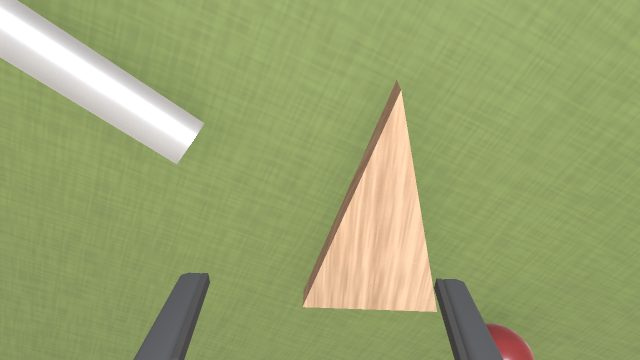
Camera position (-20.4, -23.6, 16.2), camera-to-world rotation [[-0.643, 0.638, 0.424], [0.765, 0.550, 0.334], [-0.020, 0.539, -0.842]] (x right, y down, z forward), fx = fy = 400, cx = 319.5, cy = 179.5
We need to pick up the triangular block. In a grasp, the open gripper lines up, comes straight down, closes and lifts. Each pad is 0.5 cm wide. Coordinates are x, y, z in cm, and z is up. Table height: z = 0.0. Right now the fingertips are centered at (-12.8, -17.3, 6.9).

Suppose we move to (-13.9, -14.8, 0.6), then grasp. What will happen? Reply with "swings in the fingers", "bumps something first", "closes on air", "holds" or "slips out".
holds

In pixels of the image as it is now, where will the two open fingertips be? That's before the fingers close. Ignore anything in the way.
(302, 192) and (459, 195)

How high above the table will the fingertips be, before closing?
0.6 cm
